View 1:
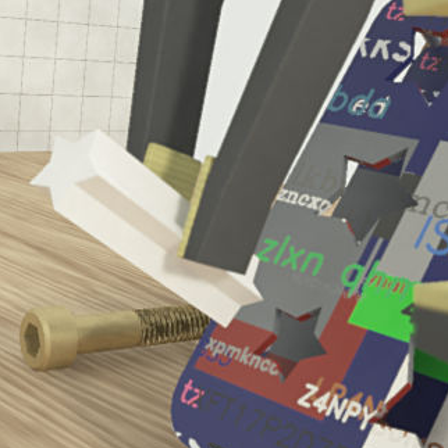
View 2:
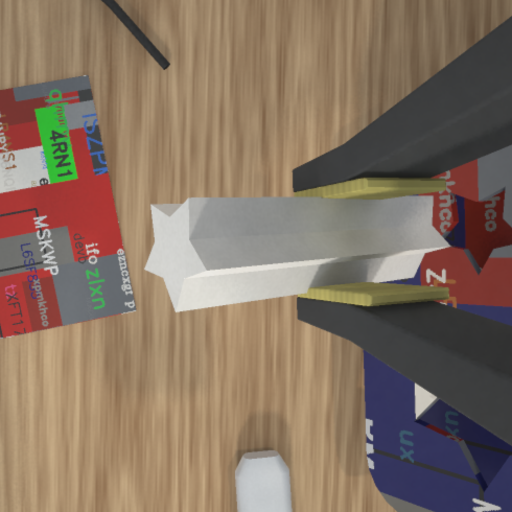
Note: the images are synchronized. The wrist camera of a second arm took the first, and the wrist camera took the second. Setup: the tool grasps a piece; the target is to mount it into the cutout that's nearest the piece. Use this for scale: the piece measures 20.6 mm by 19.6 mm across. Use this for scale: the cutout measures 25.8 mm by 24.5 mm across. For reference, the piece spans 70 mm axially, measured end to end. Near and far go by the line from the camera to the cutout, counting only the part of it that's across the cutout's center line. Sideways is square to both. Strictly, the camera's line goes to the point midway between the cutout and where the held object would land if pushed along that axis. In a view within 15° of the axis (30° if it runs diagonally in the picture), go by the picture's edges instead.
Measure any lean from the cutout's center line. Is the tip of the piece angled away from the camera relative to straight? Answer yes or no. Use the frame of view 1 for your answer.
yes
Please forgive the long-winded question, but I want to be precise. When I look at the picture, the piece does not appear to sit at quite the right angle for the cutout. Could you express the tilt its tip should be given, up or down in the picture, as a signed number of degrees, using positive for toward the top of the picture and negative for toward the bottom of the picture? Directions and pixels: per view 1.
-2.6°
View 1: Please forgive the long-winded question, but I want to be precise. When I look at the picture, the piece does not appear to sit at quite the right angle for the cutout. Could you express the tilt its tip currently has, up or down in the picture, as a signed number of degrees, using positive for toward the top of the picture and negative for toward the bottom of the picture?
+2.6°
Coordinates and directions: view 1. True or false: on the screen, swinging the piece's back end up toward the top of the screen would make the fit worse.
False
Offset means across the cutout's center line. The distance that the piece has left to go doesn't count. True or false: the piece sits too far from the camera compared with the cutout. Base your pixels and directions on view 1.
False
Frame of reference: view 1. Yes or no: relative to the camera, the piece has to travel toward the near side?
No
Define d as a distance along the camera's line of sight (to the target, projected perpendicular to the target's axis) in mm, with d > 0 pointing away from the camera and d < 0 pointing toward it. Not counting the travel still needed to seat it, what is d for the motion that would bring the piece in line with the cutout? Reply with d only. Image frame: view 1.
1
